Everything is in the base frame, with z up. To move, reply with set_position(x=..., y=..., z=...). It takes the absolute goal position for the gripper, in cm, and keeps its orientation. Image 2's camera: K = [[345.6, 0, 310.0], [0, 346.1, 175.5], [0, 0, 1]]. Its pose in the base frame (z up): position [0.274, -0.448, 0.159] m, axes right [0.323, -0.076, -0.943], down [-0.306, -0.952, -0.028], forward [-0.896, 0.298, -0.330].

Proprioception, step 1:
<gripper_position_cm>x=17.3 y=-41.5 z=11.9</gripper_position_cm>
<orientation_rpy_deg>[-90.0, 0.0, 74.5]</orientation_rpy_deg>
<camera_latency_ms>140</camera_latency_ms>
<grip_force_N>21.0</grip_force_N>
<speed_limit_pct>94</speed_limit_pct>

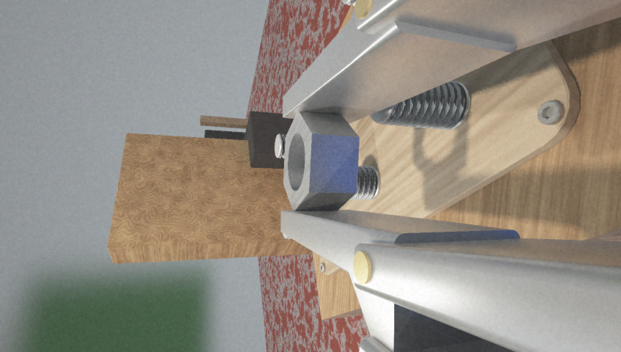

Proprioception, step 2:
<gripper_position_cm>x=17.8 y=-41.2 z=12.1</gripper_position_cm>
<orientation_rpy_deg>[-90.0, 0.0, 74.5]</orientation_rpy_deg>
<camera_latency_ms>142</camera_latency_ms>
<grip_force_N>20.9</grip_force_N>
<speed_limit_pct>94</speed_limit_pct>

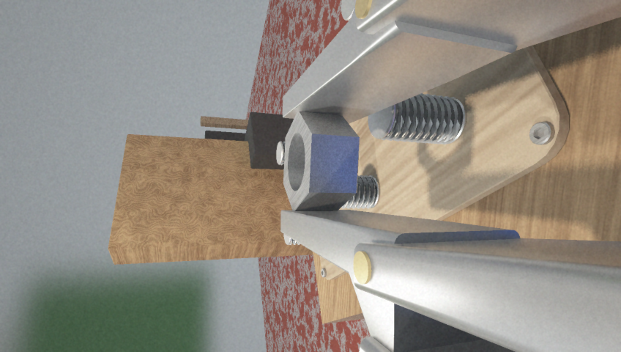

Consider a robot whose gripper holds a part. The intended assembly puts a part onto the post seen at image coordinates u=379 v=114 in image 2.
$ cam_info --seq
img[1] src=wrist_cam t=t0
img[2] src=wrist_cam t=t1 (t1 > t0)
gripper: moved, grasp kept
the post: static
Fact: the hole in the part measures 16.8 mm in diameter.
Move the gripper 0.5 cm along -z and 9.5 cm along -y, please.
set_position(x=17.8, y=-50.7, z=11.6)

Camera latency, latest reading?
142 ms
